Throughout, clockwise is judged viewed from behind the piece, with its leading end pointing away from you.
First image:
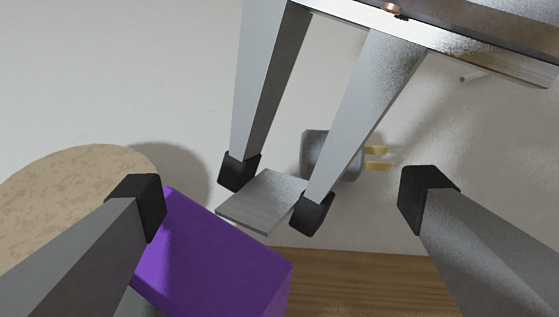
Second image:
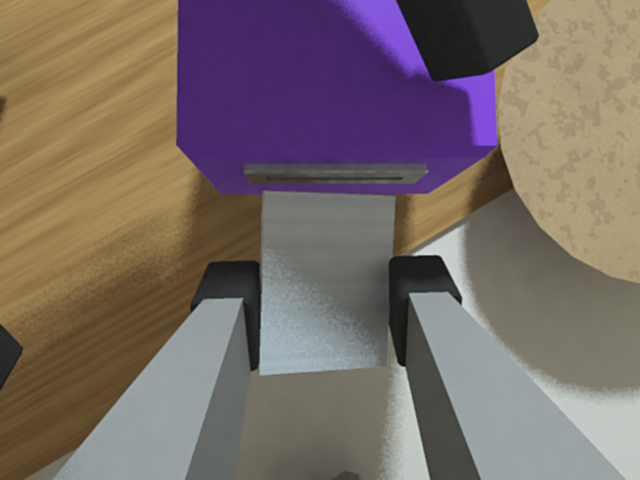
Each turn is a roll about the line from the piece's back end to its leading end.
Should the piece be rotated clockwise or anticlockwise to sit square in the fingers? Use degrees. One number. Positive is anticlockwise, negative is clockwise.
17
